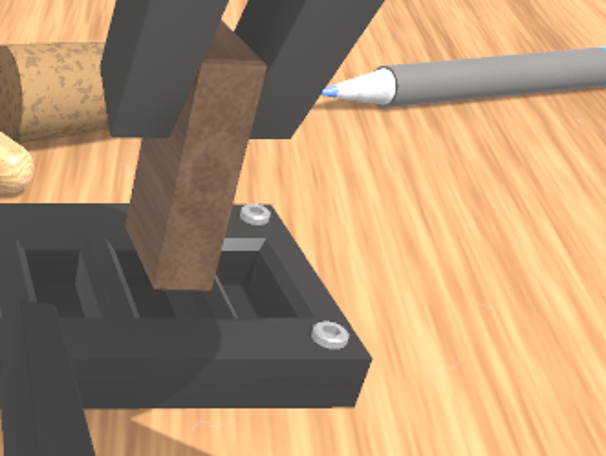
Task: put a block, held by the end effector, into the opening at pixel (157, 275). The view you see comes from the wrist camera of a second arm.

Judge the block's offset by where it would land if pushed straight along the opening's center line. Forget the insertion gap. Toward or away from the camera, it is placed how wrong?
Too much toward the camera

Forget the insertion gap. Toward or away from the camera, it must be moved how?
Away from the camera

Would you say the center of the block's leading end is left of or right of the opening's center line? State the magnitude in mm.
Right, 1 mm

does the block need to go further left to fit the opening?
yes

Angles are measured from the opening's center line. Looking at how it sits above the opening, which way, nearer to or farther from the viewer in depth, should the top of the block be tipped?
Toward the viewer

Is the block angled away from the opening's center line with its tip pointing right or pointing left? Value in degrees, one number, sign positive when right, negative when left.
0

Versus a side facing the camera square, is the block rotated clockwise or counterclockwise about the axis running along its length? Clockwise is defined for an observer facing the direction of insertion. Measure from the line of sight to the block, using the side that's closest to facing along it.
Counterclockwise

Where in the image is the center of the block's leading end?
(165,259)

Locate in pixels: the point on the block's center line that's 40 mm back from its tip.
(212,42)

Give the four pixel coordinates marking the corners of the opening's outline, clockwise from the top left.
(115,242), (171,242), (203,311), (142,311)

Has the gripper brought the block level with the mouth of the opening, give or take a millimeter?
No

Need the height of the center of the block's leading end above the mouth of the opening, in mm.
9 mm

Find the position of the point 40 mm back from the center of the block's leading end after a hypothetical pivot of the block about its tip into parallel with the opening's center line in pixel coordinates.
(209,47)

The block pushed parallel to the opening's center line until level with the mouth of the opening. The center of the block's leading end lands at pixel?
(157,298)
